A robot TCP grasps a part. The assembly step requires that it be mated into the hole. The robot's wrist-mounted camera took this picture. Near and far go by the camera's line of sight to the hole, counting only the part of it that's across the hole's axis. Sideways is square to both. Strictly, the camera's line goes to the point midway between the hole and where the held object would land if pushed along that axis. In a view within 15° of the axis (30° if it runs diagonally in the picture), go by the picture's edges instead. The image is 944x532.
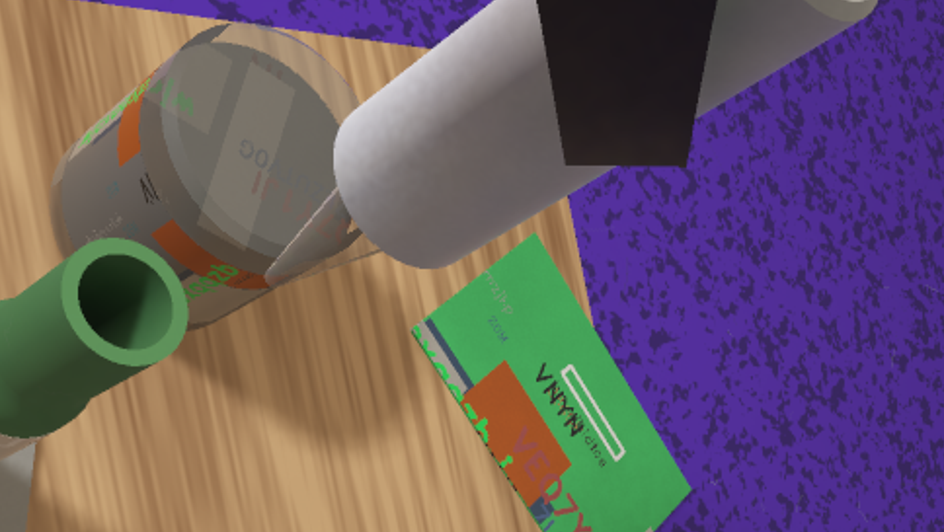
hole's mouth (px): (126, 301)
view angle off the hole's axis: 30°
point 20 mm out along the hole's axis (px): (195, 257)
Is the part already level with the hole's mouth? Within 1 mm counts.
no
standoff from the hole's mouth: 41 mm
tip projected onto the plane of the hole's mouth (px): (115, 369)
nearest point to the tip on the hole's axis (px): (283, 200)
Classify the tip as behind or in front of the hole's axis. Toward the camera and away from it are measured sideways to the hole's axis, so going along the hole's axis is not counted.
in front
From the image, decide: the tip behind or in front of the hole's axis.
in front
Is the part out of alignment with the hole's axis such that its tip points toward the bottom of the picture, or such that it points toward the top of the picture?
down
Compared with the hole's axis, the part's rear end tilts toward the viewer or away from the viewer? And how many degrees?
3° away
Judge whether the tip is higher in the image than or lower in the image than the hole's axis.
lower
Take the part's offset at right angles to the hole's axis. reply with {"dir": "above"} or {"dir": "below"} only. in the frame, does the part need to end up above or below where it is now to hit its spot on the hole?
{"dir": "above"}
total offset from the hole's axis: 10 mm
